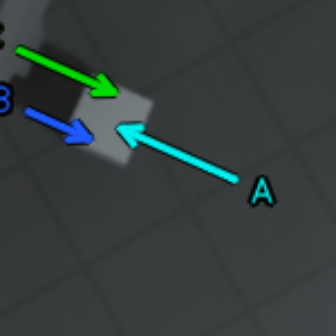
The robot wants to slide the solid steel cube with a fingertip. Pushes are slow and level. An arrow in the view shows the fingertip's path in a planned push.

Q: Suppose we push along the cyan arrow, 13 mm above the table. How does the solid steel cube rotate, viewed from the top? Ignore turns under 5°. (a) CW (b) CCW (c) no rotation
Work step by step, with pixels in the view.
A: The push goes from (235, 179) to (120, 128).
In the view, it goes mostly left.
The center of mass is at (108, 123).
The push's line passes through the center of mass.
Pushing left, through the center of mass, slides it with almost no turn.
Answer: c
